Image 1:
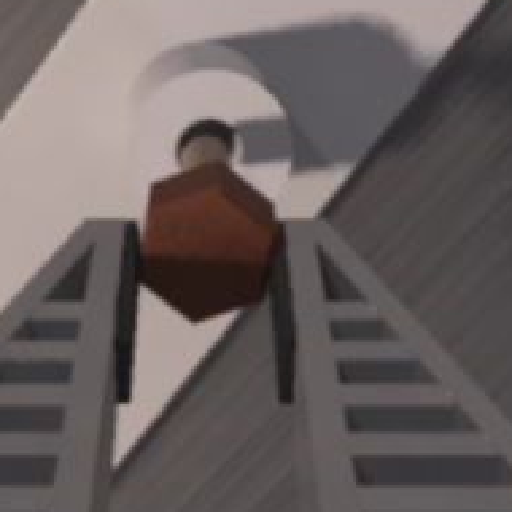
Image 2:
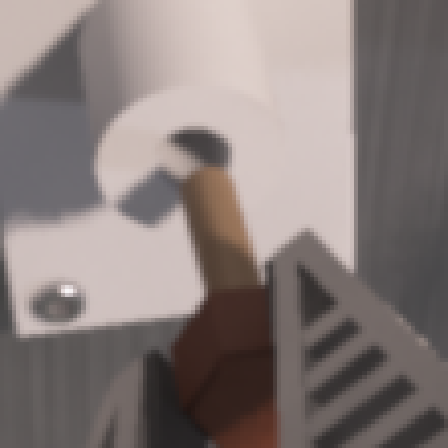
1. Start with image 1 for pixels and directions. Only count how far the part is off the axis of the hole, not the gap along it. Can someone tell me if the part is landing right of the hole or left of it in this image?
It's landing left of it.

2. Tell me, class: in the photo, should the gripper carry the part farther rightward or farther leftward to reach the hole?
It should carry it farther rightward.

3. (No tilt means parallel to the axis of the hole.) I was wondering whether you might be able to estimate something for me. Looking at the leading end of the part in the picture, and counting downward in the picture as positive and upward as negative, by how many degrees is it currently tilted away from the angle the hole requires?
-3°

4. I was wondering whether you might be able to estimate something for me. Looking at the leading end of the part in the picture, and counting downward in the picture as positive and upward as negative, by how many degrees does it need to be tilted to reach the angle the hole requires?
+3°

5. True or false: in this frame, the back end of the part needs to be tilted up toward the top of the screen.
True

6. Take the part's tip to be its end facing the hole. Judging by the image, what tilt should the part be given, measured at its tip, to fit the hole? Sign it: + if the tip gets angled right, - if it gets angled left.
-4°
